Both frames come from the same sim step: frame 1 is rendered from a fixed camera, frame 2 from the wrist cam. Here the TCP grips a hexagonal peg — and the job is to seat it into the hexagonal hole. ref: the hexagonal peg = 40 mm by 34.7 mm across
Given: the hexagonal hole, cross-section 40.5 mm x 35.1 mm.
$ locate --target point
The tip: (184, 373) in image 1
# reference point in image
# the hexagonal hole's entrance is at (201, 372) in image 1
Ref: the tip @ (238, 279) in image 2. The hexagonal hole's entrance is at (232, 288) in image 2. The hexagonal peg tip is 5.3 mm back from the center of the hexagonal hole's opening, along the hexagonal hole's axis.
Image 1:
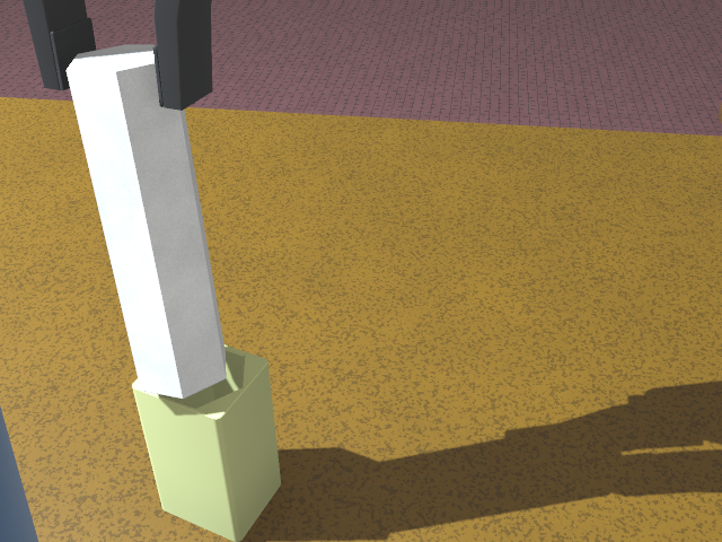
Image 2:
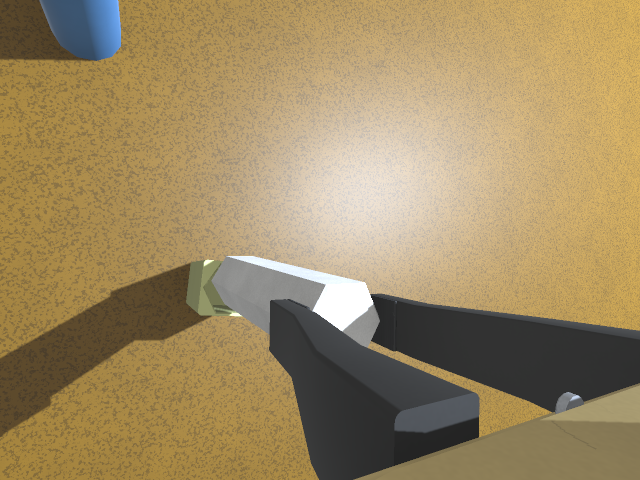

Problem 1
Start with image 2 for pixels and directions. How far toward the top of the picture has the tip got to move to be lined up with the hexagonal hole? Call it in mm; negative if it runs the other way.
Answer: -7.3
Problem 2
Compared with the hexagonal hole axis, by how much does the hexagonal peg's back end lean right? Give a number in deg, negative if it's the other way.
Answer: 6
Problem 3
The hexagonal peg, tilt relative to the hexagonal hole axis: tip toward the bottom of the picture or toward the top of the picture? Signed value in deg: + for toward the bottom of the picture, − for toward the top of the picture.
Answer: -7
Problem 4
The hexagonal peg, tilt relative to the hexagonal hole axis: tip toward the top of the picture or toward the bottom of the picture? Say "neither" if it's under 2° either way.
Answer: up
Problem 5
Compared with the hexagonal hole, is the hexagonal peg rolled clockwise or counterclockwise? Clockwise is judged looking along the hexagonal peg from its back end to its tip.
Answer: counterclockwise
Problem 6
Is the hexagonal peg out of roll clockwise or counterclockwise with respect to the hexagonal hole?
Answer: counterclockwise
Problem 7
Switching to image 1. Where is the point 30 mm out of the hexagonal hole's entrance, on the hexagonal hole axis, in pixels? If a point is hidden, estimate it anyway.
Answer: (191, 318)
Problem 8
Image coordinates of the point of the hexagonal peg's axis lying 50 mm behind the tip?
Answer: (164, 268)
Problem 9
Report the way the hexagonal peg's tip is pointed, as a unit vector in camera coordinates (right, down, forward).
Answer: [0.06, 0.88, 0.46]
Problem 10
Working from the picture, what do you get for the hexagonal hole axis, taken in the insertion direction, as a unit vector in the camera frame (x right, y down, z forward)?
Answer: [0.01, 0.81, 0.59]
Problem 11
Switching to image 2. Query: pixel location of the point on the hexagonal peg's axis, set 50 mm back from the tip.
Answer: (265, 291)
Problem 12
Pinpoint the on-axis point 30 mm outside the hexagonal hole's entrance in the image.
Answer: (242, 291)
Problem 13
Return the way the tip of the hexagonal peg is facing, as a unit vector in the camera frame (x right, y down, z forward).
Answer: [-0.53, -0.05, 0.84]
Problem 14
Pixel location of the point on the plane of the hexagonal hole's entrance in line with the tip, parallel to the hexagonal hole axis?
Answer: (236, 279)
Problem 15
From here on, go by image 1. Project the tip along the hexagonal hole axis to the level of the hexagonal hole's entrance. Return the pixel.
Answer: (186, 382)
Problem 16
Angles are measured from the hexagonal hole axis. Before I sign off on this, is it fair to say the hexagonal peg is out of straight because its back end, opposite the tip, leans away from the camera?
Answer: Yes
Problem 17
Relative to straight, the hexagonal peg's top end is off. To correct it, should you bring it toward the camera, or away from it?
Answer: toward
